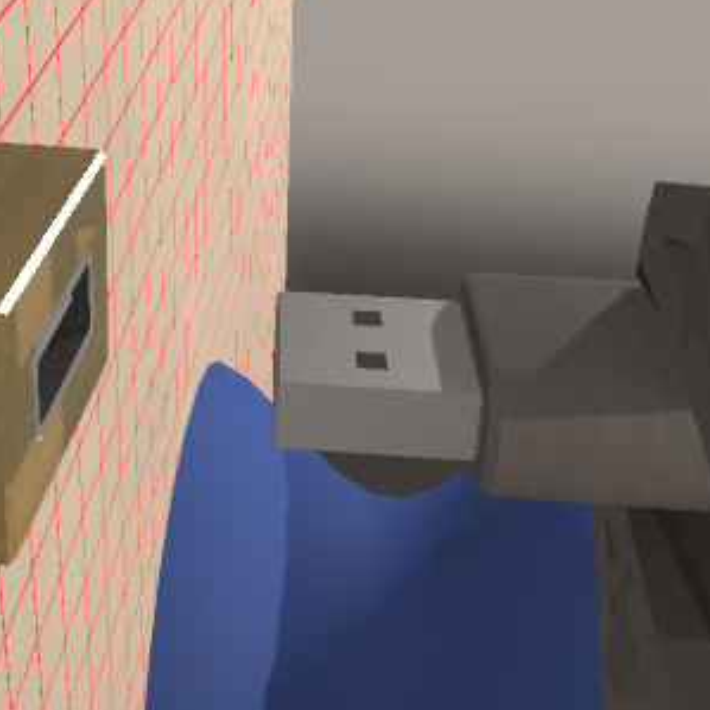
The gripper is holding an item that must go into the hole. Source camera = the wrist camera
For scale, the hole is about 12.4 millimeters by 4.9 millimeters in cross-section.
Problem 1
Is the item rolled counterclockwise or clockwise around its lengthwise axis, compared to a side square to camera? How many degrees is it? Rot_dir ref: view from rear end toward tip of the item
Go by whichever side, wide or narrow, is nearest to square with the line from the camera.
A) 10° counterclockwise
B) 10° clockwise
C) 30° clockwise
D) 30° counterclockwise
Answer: D
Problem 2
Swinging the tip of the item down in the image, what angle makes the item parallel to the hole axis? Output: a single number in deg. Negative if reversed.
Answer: -2
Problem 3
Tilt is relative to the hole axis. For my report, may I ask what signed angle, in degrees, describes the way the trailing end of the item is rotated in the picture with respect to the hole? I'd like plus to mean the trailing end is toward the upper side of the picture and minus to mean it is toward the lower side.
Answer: +2°
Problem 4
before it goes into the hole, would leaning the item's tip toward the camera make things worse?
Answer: yes
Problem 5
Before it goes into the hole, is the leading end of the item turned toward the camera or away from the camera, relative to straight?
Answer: toward
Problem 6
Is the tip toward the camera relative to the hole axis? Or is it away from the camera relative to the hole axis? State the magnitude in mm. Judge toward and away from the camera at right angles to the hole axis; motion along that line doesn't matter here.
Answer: 5.9 mm away
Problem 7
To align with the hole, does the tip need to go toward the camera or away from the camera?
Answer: Toward
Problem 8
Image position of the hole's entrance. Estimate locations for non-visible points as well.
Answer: [65, 340]
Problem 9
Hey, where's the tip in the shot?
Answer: [274, 365]
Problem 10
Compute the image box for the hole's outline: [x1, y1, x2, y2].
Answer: [36, 259, 90, 429]
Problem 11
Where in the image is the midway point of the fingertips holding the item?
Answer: [682, 338]
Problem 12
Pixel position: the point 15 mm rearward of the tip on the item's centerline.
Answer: [519, 380]
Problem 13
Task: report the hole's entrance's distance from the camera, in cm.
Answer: 8.8 cm
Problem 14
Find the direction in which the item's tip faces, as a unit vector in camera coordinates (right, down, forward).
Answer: [-0.99, -0.05, 0.10]
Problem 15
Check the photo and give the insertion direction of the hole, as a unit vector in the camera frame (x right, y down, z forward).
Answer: [-0.98, -0.07, 0.21]
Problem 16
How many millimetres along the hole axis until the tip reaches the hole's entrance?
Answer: 12.2 mm
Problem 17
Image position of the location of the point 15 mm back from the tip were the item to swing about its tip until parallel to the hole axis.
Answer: [522, 389]
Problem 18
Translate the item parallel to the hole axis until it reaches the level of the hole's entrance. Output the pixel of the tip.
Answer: [85, 346]
